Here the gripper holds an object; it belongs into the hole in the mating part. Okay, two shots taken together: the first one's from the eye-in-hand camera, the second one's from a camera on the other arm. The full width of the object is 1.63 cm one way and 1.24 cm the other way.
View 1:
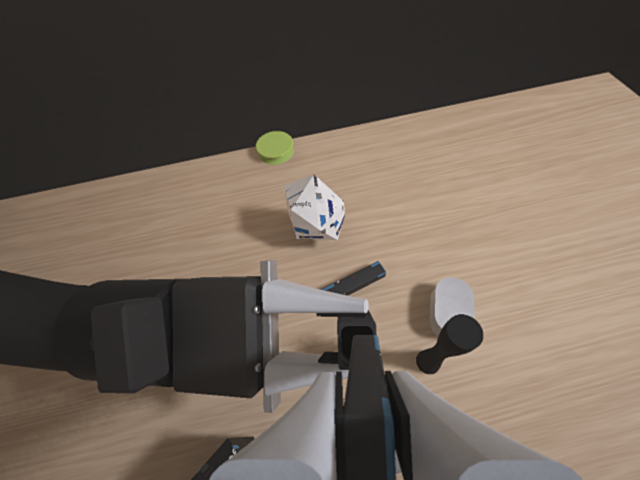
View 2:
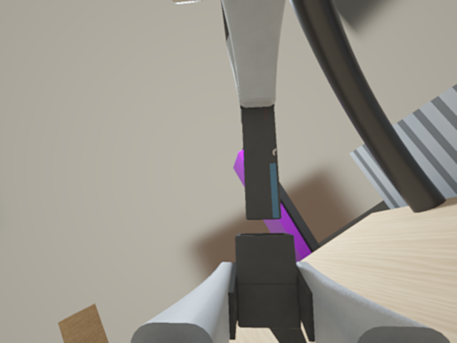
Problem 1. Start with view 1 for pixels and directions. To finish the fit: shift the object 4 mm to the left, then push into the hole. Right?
Not yet. Swing the object's tail end 4.0° to the right, pivoting on its tip. Then make that move, and guide it straight in.
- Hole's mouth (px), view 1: (357, 346)
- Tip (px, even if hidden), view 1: (366, 351)
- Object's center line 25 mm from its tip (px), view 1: (366, 368)
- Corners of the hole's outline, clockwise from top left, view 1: (340, 326), (372, 325), (374, 366), (342, 366)
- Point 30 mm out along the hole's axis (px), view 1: (361, 366)
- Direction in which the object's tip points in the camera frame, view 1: [0.14, 0.06, 0.99]
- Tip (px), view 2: (263, 219)
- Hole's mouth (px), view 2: (262, 234)
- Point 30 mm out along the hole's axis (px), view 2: (259, 170)
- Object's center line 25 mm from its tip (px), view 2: (260, 167)
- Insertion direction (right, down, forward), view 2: [0.02, 0.98, -0.22]
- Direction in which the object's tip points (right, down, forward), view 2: [0.03, 0.99, -0.15]
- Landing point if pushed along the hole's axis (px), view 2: (263, 233)
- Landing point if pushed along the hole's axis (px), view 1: (365, 347)
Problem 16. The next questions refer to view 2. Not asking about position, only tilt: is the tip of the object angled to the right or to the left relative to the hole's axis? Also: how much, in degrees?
Left, 0.1°
